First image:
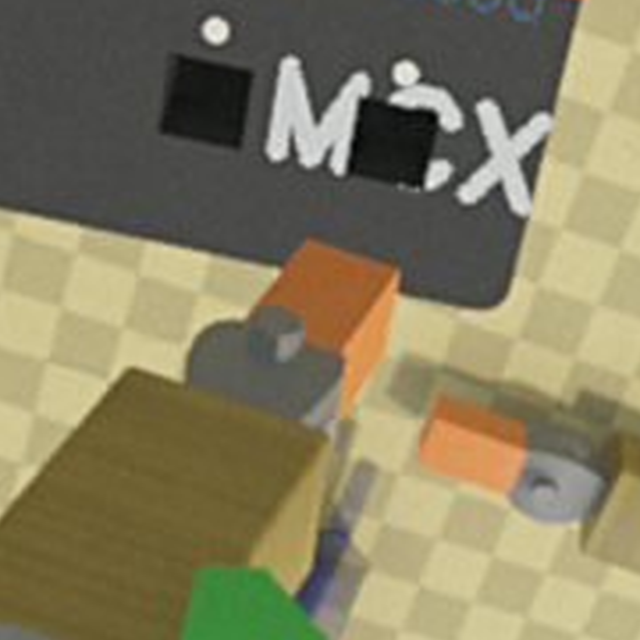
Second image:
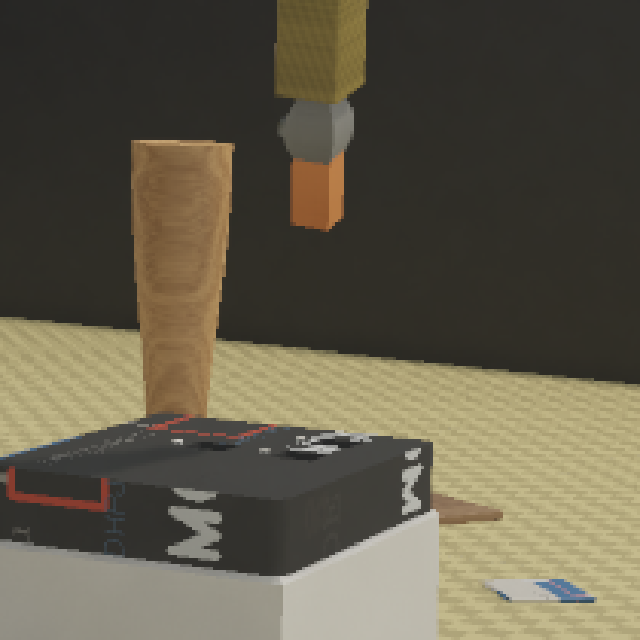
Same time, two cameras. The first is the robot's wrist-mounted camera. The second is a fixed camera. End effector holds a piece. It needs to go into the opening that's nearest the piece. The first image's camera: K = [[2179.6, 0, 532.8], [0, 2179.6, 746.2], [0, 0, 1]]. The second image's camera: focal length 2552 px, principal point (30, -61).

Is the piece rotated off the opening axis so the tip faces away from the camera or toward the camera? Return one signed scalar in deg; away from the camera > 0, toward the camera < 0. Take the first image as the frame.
-6

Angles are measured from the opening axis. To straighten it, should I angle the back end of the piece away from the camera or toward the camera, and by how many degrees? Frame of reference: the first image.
Toward the camera, 6 degrees

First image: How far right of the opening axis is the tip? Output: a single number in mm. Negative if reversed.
-1.7

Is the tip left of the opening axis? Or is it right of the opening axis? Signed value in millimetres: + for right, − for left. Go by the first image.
-1.7

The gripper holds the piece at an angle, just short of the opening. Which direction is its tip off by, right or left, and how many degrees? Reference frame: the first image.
Right, 15 degrees

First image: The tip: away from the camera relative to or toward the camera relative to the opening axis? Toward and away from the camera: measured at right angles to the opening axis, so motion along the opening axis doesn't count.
Toward

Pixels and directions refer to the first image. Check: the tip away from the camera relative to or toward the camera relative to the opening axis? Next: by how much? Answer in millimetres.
Toward, 3.7 mm
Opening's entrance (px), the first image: (391, 143)
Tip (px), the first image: (347, 294)
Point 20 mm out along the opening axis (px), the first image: (379, 237)
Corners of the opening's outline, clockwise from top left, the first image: (357, 94), (441, 113), (424, 192), (342, 174)
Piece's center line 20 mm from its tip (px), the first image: (245, 435)
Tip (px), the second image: (316, 221)
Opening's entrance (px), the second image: (335, 443)
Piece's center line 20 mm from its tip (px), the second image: (319, 113)
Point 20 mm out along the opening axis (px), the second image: (337, 329)
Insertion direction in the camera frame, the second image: [-0.02, 1.00, -0.03]
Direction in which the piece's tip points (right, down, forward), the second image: [0.00, 0.97, 0.25]
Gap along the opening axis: 39.1 mm
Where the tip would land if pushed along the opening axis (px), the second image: (312, 442)
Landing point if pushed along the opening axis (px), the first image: (378, 100)
